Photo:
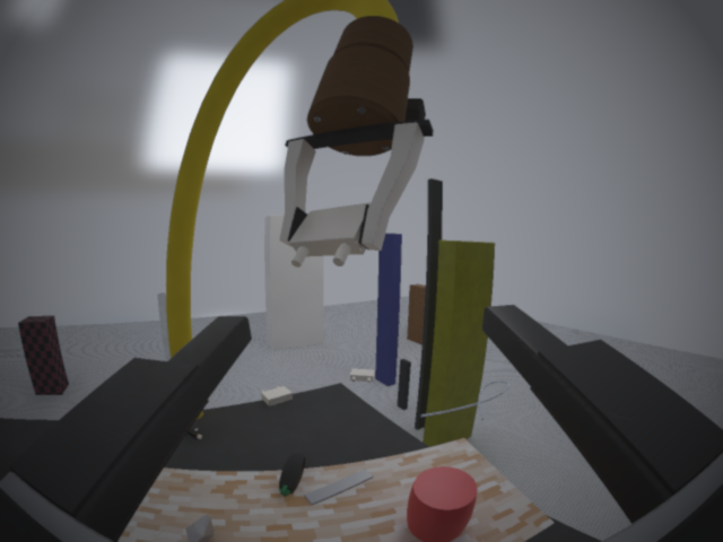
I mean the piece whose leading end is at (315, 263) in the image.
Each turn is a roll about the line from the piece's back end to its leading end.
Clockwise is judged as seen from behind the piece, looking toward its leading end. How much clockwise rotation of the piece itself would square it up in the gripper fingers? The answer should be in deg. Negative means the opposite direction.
-5.8
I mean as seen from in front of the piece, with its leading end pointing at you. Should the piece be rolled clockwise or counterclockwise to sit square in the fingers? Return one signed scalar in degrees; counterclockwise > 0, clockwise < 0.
-5.8
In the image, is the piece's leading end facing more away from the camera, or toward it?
toward
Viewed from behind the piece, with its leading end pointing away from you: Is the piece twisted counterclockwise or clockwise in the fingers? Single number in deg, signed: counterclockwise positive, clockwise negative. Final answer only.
-5.8
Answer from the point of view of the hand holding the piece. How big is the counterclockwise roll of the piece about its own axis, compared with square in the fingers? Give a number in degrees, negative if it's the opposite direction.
-5.8
